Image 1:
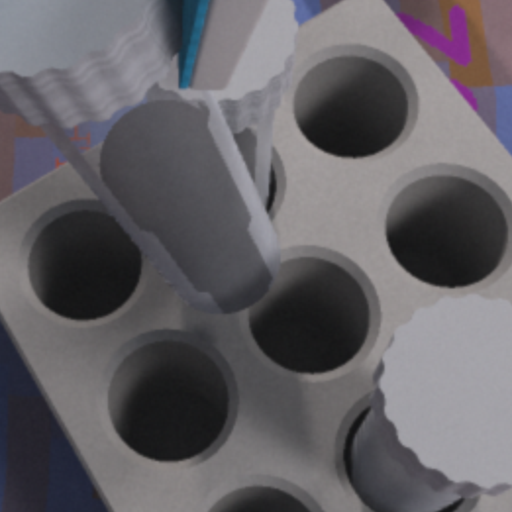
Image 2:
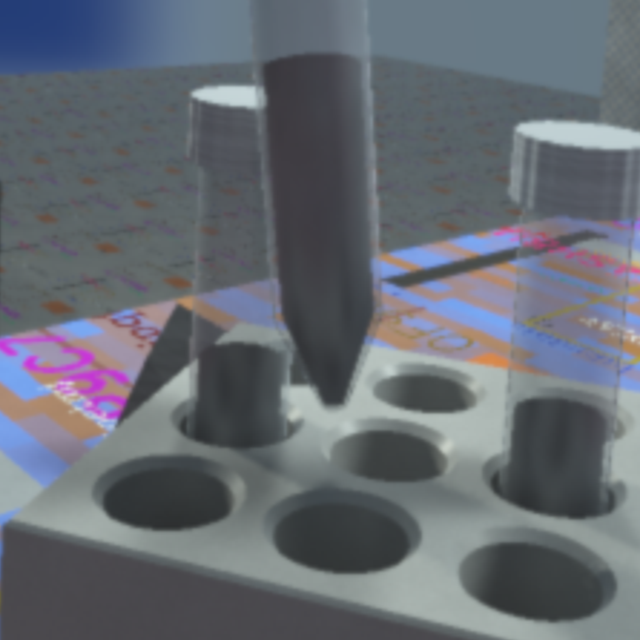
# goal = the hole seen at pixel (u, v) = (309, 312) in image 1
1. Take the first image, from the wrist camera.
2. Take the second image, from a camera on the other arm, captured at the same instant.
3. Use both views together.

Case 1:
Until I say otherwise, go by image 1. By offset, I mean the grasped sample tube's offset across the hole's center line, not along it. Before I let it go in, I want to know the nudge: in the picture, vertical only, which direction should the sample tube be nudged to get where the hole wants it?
Down
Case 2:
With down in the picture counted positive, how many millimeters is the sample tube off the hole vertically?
-2.6 mm
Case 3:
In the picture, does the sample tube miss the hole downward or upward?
It misses upward in the picture.
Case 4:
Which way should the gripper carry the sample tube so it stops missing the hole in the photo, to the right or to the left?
It should carry it to the right.
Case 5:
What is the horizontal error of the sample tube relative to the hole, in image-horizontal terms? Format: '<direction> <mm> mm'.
left 12.8 mm
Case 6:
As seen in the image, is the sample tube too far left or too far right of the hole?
Too far left
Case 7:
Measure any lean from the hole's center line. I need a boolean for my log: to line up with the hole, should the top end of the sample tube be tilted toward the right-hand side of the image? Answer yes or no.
yes
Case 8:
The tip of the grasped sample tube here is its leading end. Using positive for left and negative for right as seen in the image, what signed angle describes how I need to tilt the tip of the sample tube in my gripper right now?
9.5°
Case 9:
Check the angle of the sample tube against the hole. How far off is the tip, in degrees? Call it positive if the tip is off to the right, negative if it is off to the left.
+9.5°
